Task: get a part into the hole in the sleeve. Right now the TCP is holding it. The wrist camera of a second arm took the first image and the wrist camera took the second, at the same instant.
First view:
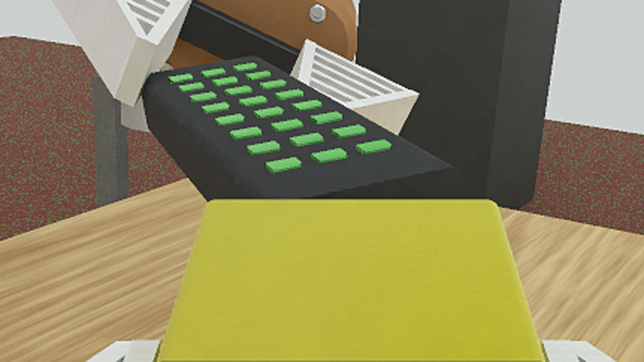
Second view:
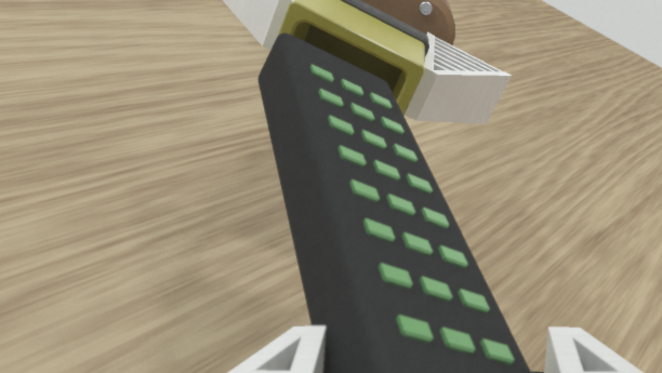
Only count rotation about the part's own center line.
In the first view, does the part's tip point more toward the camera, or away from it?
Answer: Toward

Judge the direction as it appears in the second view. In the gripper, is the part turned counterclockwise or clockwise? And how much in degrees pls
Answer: Clockwise, 33°

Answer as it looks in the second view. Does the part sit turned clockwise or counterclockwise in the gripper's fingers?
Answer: Clockwise
